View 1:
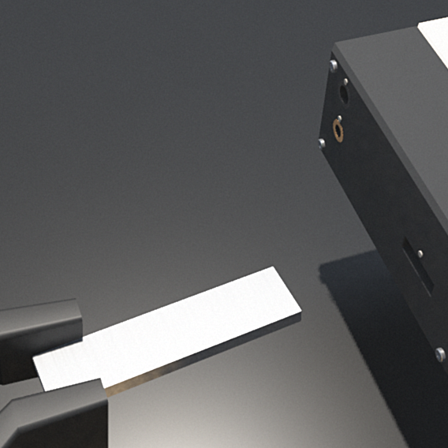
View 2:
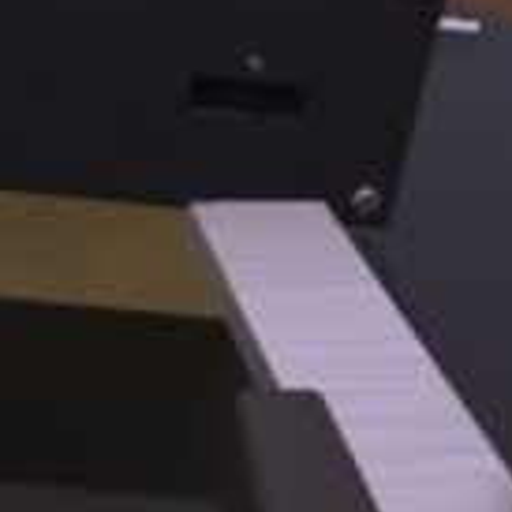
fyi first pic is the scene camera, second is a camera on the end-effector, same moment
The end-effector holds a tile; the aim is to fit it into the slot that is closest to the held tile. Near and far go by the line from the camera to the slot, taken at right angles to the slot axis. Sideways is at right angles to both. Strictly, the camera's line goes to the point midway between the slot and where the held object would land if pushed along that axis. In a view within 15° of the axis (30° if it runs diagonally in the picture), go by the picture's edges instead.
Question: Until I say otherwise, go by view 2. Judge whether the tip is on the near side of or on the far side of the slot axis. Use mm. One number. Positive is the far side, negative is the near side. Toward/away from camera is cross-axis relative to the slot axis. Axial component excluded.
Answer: 0.3

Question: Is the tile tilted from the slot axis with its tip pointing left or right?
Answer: left

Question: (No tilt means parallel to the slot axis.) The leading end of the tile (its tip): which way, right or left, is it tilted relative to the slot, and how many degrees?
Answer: Left, 3°

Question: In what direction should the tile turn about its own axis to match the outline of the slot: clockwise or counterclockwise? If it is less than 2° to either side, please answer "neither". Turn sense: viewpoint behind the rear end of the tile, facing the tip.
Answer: clockwise

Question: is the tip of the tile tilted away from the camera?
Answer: no

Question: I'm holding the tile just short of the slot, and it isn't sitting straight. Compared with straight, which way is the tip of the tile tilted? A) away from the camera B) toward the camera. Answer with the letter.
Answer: B

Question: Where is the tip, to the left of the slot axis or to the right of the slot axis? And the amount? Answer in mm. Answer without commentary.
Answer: 6.7 mm left

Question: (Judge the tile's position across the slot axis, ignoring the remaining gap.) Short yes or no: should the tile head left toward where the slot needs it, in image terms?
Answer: No
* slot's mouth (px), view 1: (417, 265)
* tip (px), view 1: (287, 293)
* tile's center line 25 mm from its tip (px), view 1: (211, 322)
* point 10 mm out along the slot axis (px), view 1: (388, 273)
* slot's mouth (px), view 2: (249, 98)
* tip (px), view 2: (253, 217)
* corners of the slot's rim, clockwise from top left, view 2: (193, 75), (311, 88), (304, 120), (187, 108)
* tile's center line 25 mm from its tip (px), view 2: (304, 306)
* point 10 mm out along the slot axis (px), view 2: (259, 119)
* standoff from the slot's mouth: 40.5 mm
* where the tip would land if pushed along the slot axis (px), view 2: (211, 117)
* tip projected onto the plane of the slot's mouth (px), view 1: (407, 259)

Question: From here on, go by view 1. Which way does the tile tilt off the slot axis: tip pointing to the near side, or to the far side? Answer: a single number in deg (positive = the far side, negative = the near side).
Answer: 1

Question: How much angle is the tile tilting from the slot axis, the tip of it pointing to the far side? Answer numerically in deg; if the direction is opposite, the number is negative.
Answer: 1
